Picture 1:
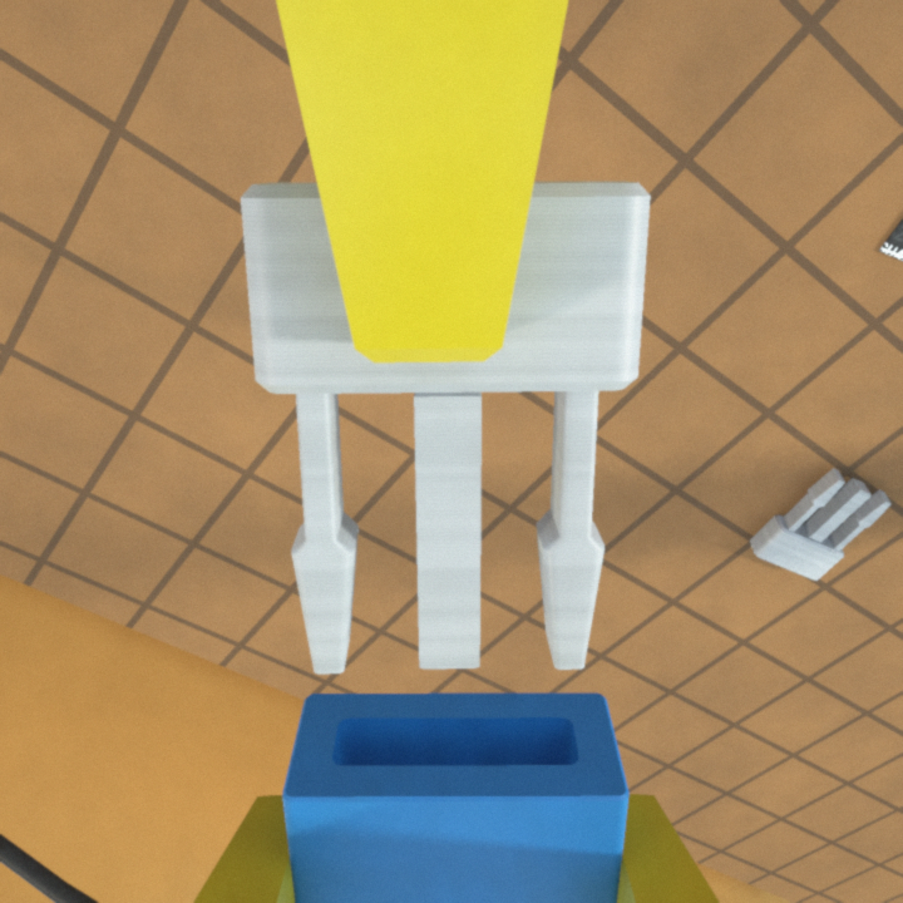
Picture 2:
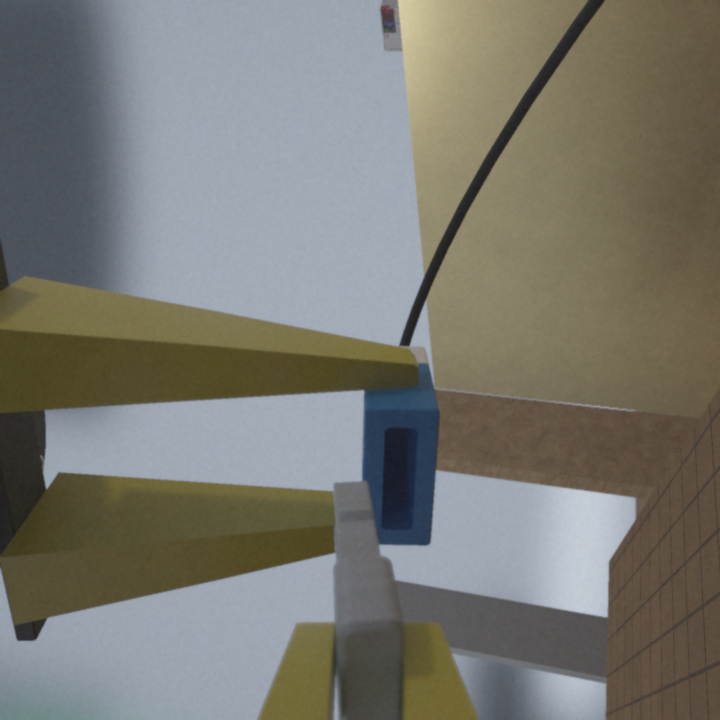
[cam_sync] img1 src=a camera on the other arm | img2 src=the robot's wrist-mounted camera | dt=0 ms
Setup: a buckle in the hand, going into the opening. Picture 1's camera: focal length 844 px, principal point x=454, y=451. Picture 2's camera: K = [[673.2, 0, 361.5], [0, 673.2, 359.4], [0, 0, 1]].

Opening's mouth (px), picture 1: x=455, y=740
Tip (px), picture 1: x=448, y=650
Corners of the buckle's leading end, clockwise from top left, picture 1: x=322, y=633, x=572, y=629, x=585, y=669, x=313, y=674
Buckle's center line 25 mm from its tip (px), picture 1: x=447, y=417
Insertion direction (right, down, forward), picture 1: [0.00, 0.91, 0.41]
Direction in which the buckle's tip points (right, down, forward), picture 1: [0.00, 0.95, 0.32]
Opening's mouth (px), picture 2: x=399, y=480
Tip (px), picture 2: x=351, y=532
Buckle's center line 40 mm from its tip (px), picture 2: x=368, y=676
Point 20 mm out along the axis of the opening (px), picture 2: x=402, y=527
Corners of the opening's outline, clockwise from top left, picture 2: x=384, y=427, x=418, y=428, x=412, y=530, x=381, y=529
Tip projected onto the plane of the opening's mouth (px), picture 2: x=353, y=477
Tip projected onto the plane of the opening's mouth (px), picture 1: x=450, y=816
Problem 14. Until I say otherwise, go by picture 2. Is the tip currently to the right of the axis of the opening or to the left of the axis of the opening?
Left
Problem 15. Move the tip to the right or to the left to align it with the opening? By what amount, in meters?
Right, 0.0118 m
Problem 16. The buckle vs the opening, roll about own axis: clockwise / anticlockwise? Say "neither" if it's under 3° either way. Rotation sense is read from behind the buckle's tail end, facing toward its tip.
neither
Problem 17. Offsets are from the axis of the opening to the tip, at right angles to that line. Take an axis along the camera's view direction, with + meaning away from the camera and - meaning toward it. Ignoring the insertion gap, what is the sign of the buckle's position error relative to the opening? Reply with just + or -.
-
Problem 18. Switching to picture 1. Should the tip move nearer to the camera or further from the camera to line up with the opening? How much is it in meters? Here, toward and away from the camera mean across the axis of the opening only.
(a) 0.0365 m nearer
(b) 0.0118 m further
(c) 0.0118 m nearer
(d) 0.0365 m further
b
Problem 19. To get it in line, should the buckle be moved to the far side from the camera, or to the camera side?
To the far side from the camera, 11.8 mm.
